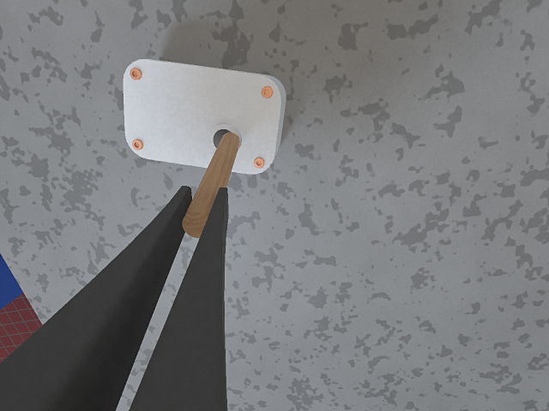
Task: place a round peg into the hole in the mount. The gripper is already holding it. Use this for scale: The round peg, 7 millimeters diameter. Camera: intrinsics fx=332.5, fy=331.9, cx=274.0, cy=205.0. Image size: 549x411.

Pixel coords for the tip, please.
x=230, y=141
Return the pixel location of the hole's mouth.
x=224, y=140
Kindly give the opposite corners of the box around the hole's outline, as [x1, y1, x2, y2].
[213, 129, 235, 152]
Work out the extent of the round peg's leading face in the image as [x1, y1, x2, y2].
[221, 132, 240, 150]
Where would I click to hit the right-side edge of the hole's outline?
x=235, y=140
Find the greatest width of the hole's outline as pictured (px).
24 px
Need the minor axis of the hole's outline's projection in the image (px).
22 px
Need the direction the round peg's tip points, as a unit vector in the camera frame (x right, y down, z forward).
[0.01, -0.50, 0.87]
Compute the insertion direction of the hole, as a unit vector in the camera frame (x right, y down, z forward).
[0.10, -0.36, 0.93]
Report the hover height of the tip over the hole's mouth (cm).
0.1 cm
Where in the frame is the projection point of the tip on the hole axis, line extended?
x=223, y=141
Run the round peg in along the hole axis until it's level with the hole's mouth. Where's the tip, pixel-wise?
x=231, y=141
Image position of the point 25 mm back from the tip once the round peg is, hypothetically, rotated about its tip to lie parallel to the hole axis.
x=212, y=156
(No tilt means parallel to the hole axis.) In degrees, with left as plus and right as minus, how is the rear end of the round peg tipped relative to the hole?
-5°
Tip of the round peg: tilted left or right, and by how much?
Left by 5°
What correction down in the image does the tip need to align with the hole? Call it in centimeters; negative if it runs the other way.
0.0
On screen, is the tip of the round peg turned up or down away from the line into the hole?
up
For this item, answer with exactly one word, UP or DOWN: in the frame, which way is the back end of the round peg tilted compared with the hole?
DOWN
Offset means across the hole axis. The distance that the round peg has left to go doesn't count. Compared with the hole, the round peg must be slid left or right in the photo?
Left
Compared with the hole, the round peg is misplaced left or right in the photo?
Right
